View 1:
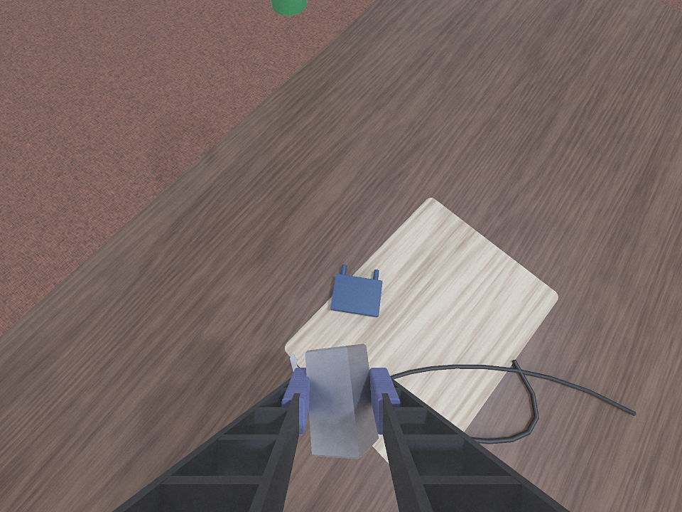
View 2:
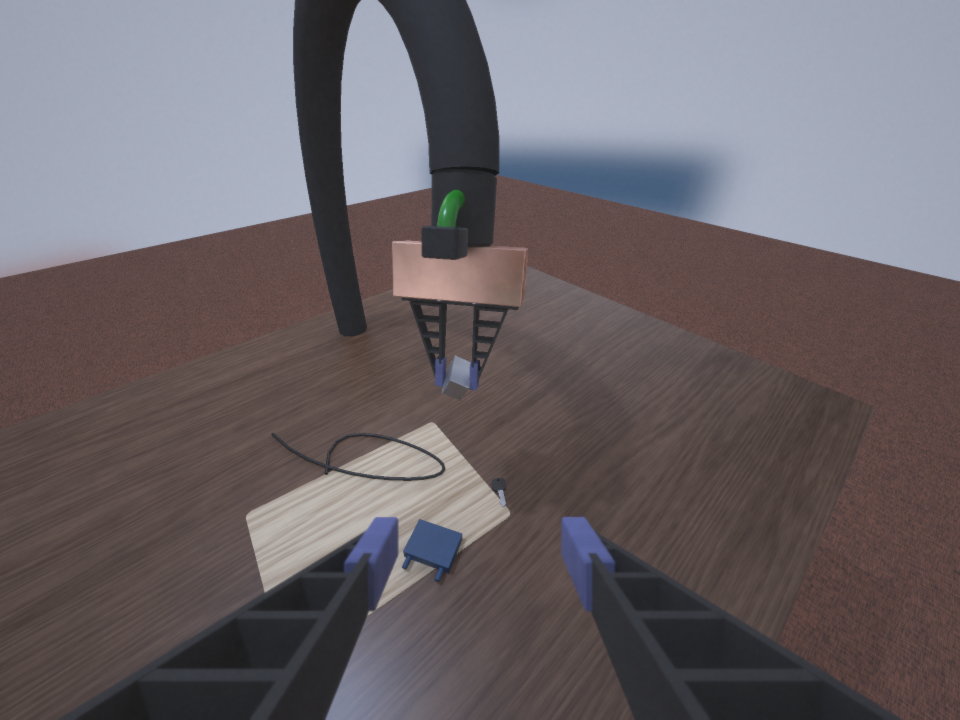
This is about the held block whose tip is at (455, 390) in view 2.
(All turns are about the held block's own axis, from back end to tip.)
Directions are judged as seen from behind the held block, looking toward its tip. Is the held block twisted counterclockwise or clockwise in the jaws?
counterclockwise
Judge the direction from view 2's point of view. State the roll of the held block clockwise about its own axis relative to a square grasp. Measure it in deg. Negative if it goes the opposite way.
27.4
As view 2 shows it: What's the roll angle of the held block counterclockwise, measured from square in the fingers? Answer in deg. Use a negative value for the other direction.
-27.4
